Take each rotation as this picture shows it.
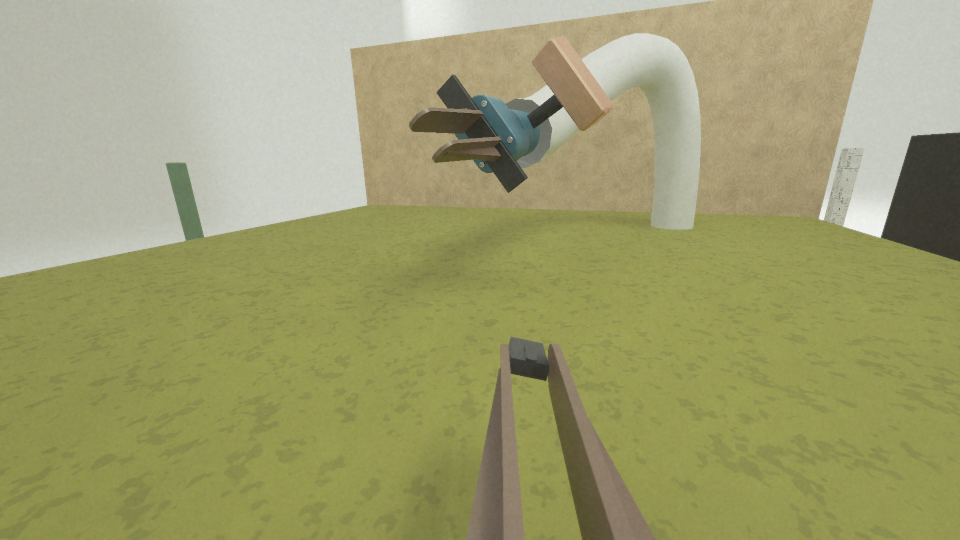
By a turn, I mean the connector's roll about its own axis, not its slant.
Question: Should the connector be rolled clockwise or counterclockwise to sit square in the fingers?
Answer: counterclockwise
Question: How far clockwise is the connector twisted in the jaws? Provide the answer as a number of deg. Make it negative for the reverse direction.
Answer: 14
